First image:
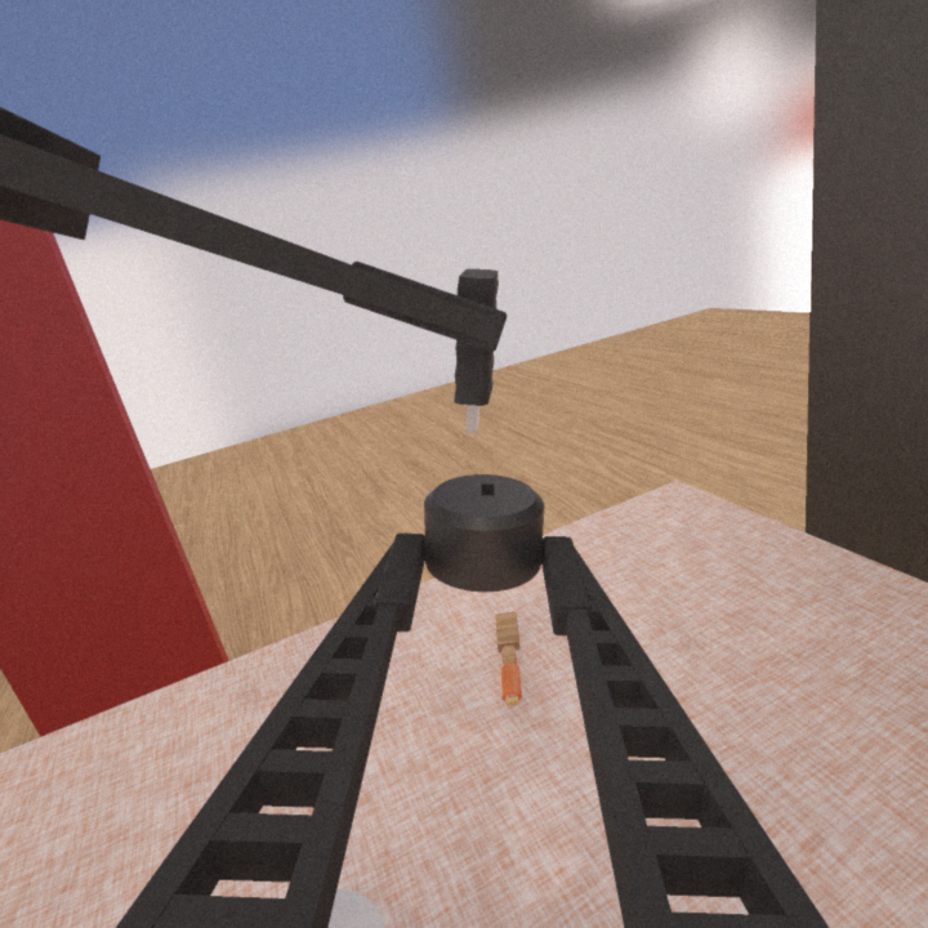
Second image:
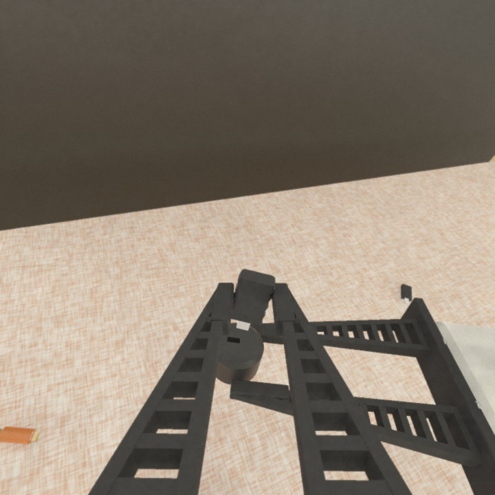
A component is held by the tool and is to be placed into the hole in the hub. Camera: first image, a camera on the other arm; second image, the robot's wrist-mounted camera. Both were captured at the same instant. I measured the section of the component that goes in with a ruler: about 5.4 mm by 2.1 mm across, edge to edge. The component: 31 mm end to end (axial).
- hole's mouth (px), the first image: (487, 489)
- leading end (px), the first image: (472, 428)
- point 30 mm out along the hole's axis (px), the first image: (490, 351)
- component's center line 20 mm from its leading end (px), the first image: (476, 330)
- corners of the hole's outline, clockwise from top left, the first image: (481, 483), (494, 484), (494, 495), (481, 495)
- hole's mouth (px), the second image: (233, 339)
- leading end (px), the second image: (242, 327)
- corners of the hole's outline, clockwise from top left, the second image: (227, 336), (240, 338), (239, 343), (226, 341)
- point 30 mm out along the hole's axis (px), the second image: (242, 297)
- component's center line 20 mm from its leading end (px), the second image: (252, 296)
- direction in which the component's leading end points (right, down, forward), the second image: [-0.22, 0.79, 0.57]
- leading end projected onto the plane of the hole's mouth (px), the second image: (237, 346)
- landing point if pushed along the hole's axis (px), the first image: (472, 493)
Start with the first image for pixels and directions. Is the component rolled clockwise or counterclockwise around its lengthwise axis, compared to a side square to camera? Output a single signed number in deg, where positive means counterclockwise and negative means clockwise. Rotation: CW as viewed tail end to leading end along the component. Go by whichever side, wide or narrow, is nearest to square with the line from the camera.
-5
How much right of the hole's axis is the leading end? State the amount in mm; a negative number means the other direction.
-3
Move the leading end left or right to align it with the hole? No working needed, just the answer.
right
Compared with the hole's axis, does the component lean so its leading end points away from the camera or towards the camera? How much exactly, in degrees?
3° away
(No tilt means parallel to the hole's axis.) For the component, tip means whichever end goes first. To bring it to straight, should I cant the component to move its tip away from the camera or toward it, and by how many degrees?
Tip toward the camera, 3°
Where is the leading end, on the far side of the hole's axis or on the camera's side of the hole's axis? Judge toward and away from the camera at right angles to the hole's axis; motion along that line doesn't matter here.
camera's side
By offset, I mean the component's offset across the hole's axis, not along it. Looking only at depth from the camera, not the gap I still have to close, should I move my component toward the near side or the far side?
Toward the far side.
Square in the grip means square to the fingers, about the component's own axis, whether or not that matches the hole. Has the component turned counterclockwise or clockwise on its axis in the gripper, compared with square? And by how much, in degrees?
6° clockwise
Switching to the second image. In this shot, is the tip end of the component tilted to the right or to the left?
It's tilted to the left.
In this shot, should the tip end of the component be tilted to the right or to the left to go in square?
It should be tilted to the right.
